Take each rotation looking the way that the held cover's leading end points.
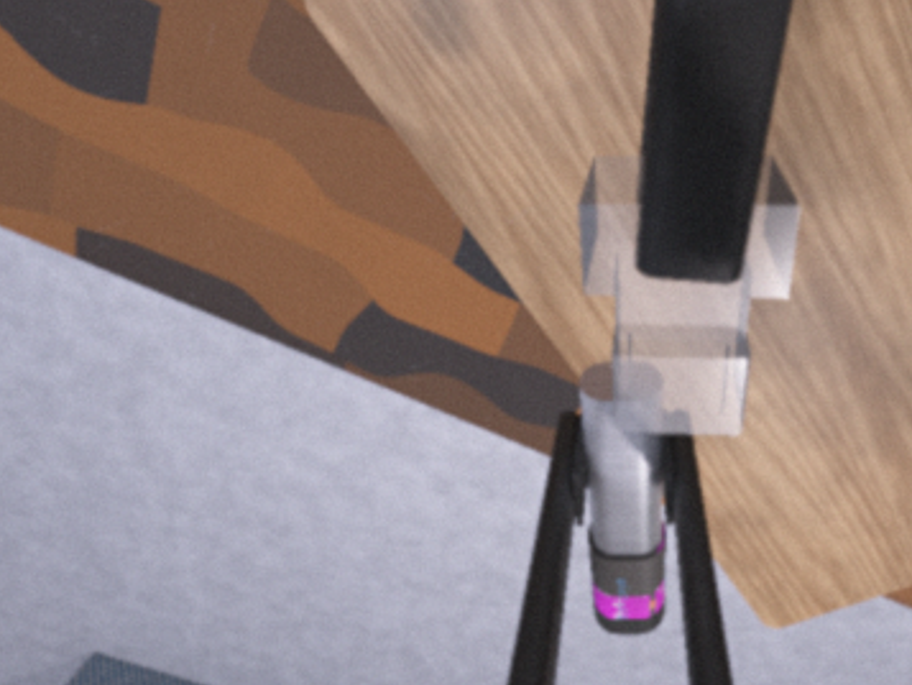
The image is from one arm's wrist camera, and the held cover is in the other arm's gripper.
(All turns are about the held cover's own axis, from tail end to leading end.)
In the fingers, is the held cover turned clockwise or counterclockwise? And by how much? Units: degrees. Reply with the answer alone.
Clockwise, 2 deg
